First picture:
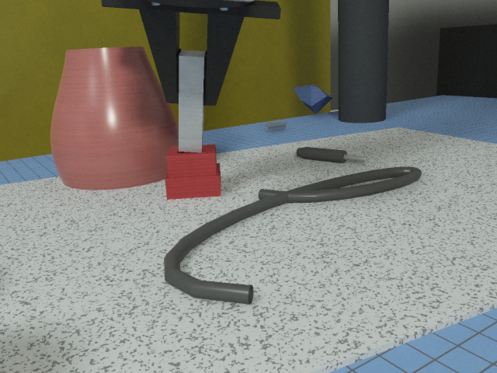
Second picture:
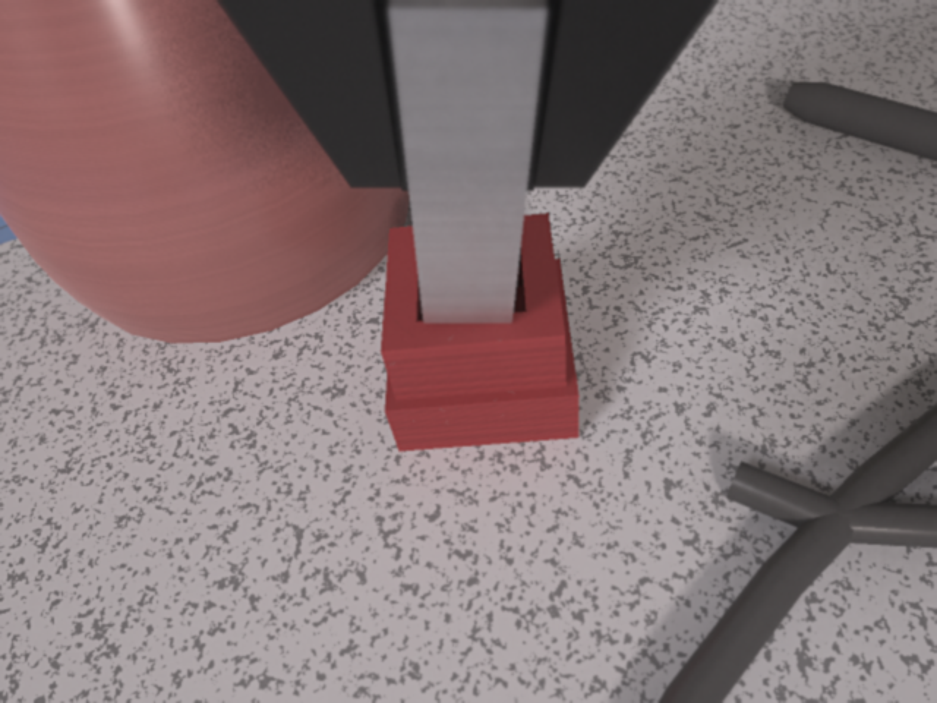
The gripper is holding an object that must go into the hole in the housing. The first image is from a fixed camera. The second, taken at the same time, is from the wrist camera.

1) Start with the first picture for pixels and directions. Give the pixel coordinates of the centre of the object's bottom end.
[191, 147]
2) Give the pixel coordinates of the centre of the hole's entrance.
[192, 149]
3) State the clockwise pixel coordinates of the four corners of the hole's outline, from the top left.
[179, 147], [206, 146], [205, 151], [176, 153]
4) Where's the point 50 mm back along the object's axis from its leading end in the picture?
[192, 68]
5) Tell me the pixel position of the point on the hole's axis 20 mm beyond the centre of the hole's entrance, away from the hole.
[189, 118]
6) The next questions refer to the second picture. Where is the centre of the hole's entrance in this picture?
[470, 277]
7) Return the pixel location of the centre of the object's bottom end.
[467, 285]
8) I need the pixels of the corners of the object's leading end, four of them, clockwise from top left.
[426, 249], [509, 249], [511, 323], [423, 323]
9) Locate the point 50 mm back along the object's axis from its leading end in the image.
[467, 32]
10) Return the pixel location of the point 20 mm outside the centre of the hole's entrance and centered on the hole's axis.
[455, 183]
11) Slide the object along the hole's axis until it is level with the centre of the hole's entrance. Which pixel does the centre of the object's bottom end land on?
[469, 296]
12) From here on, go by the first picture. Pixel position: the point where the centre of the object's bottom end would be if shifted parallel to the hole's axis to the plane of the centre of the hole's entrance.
[191, 151]
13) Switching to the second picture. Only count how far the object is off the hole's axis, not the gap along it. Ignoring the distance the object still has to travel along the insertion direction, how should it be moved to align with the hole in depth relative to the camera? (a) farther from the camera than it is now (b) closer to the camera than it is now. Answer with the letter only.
a
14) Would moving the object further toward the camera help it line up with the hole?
No
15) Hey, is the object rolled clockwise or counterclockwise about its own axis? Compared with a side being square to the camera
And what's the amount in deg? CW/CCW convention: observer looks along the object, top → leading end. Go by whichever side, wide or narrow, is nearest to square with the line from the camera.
0°
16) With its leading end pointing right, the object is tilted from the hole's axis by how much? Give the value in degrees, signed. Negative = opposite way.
-5
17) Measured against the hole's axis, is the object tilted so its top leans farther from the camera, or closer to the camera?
closer
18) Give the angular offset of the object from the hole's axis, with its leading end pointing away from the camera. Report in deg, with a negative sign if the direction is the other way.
14
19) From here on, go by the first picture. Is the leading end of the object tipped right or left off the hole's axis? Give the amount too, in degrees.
left, 5°
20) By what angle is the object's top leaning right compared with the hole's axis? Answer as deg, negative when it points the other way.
5
